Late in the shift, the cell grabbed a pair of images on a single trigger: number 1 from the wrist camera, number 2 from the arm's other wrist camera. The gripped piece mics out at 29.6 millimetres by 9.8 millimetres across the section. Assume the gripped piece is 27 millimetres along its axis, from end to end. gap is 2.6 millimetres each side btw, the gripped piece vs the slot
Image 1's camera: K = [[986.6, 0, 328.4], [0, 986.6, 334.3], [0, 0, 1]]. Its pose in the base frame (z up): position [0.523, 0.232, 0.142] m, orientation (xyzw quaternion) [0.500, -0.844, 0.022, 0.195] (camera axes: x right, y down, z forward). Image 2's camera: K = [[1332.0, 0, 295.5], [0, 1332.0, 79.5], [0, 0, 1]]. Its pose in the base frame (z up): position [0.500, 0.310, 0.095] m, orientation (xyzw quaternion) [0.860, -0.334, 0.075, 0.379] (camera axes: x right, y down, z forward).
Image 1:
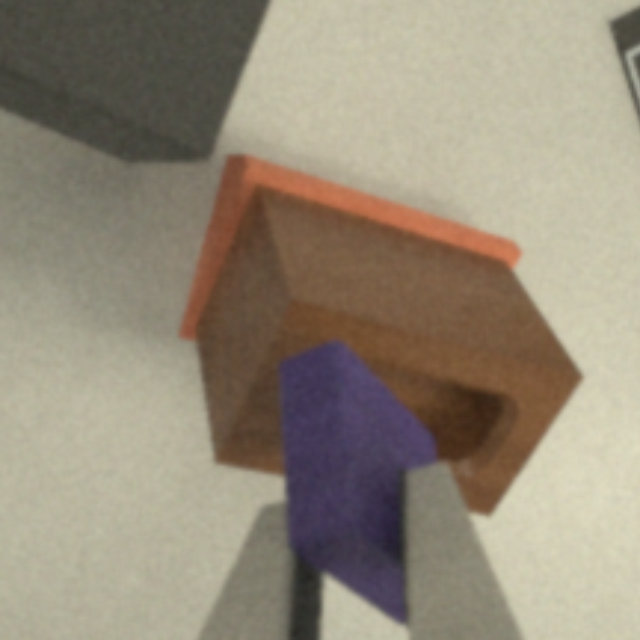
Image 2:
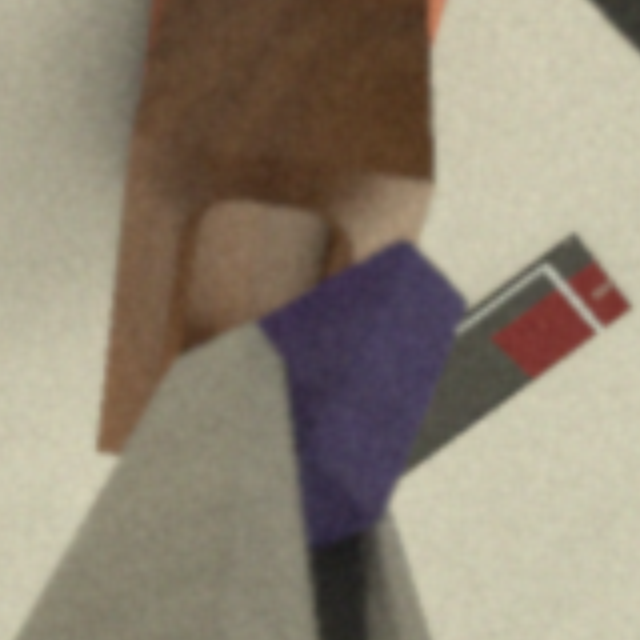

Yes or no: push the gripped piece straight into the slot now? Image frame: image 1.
No. Tilt the gripped piece's rear end 11° to the right and 13° toward the viewer, pivoting on its leading end. Turn it 34° anticlockwise, as seen from its rear end. Move the gripped piece 5 mm to the right and 15 mm away from the viewer. Then push it straight in.
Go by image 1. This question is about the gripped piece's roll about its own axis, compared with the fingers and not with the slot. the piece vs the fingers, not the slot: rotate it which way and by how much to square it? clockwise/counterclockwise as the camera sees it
clockwise, 13°
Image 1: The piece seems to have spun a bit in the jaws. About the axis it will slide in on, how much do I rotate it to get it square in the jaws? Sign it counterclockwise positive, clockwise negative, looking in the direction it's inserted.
-13°
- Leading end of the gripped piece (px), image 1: (359, 400)
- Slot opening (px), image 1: (402, 419)
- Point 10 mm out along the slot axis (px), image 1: (419, 462)
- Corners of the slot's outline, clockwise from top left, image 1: (322, 358), (516, 406), (472, 473), (284, 434)
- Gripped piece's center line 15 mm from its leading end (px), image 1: (370, 493)
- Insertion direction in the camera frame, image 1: [-0.19, -0.56, 0.80]
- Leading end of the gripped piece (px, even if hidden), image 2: (338, 321)
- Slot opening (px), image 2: (249, 331)
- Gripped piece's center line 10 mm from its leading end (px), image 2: (304, 389)
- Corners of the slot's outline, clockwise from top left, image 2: (202, 208), (342, 230), (290, 438), (168, 419)
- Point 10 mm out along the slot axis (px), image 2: (241, 400)
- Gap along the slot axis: 10 mm
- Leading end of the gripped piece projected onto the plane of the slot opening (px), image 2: (341, 255)
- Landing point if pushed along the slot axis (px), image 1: (345, 360)
